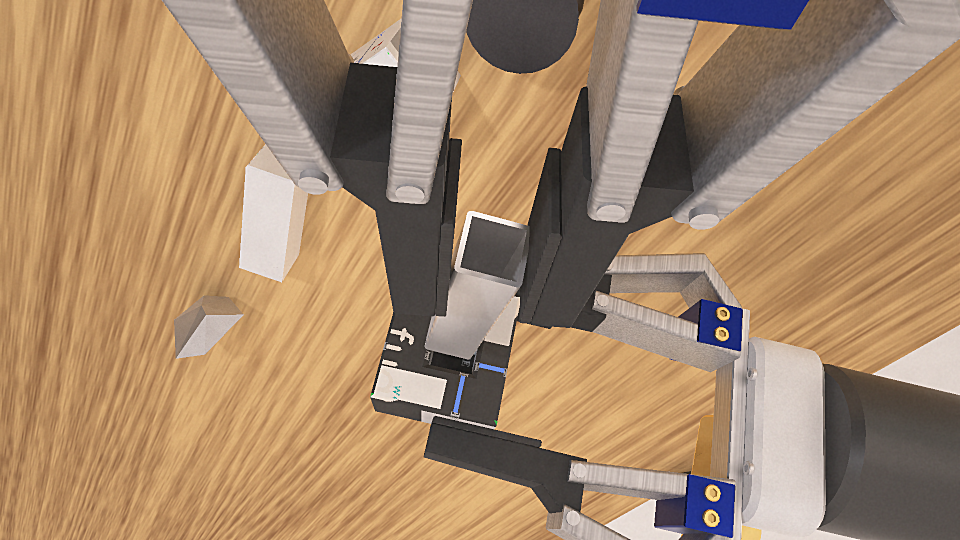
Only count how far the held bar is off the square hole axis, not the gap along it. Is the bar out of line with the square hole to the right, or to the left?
left
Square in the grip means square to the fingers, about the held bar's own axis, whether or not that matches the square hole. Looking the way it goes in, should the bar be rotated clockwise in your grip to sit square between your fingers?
No
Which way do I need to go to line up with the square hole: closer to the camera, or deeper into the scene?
Deeper into the scene.
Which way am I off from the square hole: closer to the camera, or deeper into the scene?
Closer to the camera.
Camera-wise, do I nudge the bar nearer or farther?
farther
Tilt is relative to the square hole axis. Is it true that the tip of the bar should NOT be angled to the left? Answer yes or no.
yes
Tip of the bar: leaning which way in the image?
Left
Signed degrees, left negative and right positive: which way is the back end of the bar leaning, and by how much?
+5.2°
